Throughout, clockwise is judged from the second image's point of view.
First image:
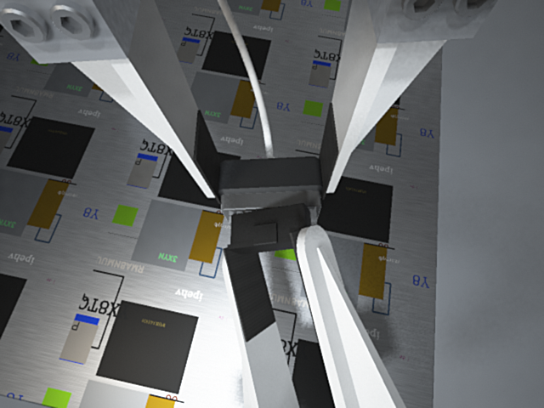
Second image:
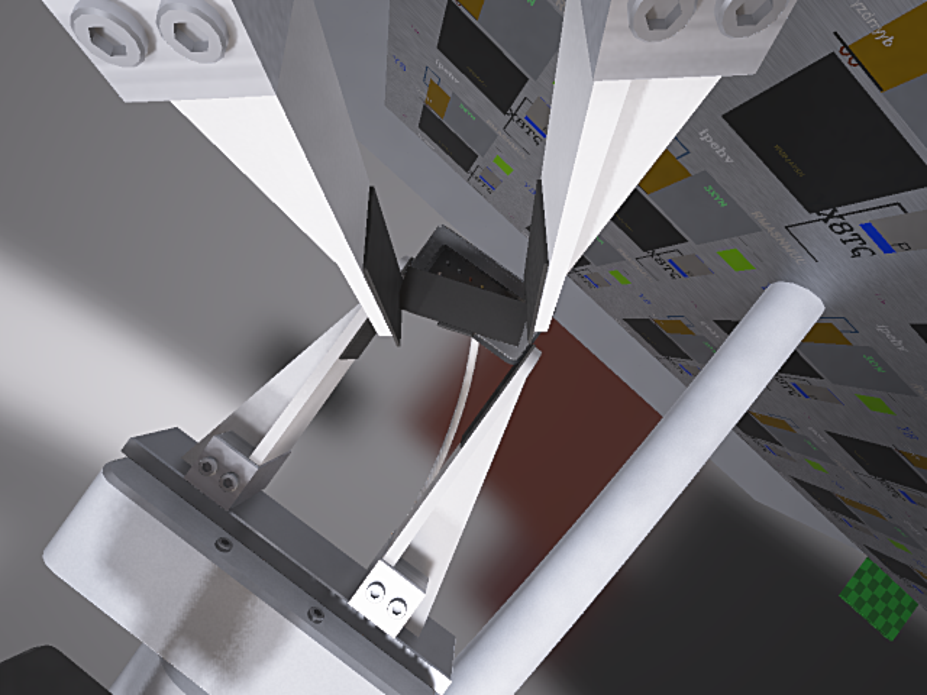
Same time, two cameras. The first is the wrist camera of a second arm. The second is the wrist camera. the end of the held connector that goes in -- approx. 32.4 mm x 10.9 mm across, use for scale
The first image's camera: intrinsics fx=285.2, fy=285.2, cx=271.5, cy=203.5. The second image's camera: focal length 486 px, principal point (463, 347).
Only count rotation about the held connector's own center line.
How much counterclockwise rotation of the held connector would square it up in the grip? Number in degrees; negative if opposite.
19

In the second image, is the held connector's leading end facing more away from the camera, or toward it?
away

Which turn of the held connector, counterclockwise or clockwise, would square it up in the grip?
counterclockwise
